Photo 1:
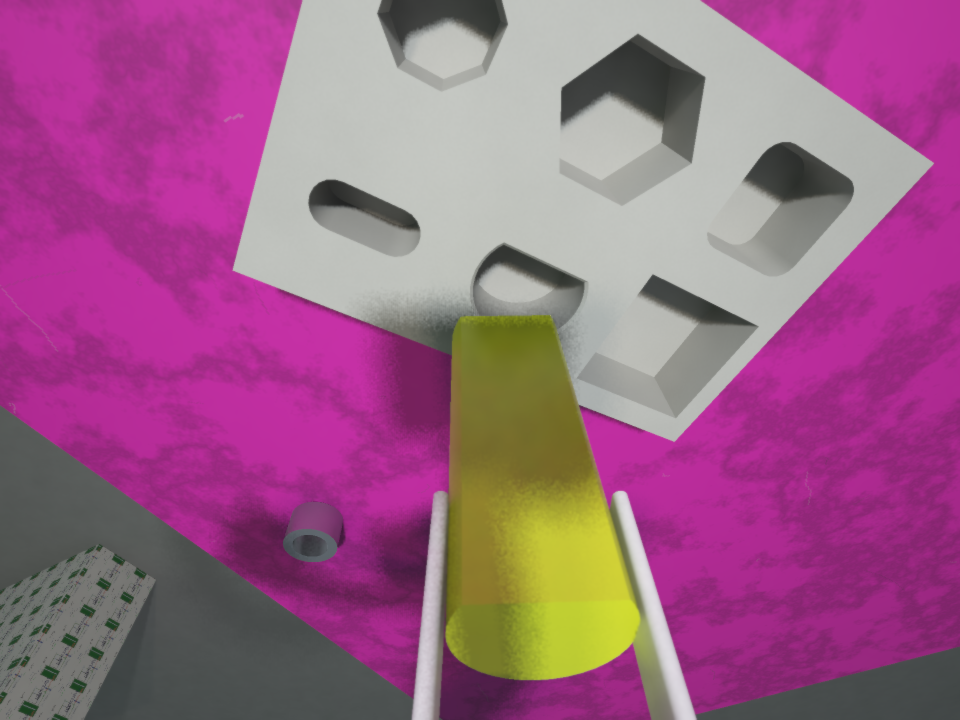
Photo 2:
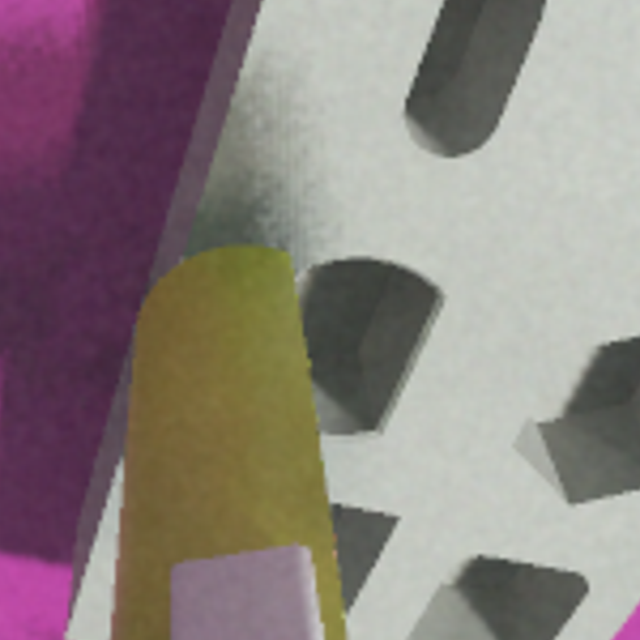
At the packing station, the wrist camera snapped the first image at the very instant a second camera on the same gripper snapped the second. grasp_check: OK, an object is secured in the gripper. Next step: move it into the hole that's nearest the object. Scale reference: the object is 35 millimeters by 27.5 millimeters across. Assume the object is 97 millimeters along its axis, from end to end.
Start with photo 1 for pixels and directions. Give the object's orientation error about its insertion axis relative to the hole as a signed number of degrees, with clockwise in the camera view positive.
-26.5°
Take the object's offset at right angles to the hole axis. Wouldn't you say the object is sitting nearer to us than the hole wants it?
No
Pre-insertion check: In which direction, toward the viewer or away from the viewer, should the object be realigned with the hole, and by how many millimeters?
Toward the viewer, 15.5 mm
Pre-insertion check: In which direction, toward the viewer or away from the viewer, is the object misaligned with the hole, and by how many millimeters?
Away from the viewer, 15.5 mm
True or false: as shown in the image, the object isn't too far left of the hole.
False
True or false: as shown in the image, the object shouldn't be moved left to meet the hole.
True
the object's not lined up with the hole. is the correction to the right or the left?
to the right
